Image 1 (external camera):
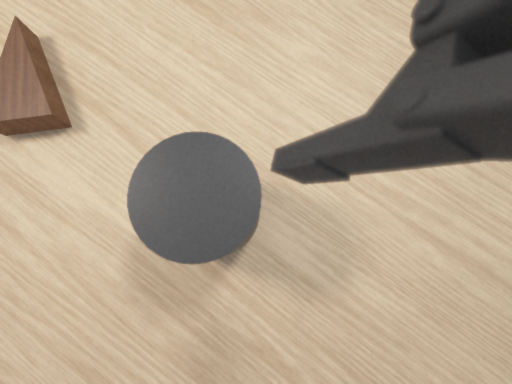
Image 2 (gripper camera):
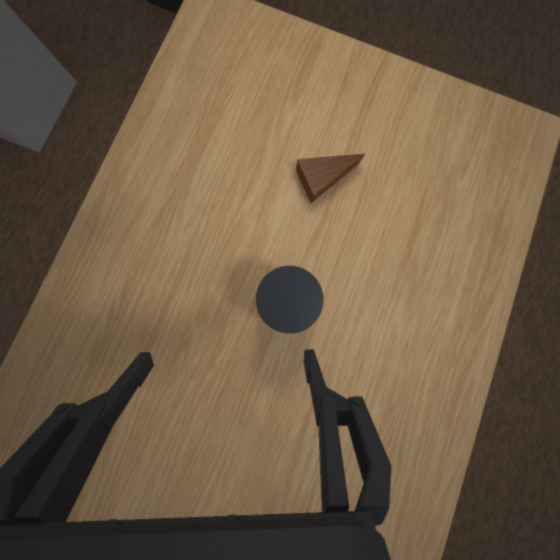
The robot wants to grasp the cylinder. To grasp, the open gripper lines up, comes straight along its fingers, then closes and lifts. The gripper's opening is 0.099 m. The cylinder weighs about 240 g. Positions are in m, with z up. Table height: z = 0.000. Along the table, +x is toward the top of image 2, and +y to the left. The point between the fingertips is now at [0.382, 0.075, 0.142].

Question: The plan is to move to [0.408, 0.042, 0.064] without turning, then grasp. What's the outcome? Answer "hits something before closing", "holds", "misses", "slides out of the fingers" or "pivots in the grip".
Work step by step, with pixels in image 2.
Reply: Open fingertips: [228, 312] and [325, 311]
Their height above the table: 0.064 m
Way in: clear.
The fingers overlap it by 0.024 m from their tips.
Width at the pads: 0.061 m
Once gripped, the pads press on it about 20° from head-on.
Weight: about 240 g
Center of mass: [287, 299]
The pads can hold that.
Answer: holds

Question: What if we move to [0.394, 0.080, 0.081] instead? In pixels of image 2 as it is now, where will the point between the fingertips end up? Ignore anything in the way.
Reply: [237, 327]

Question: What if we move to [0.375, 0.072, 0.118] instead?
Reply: [239, 358]

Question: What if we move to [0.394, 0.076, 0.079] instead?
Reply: [241, 327]

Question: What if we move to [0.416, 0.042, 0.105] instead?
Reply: [277, 304]
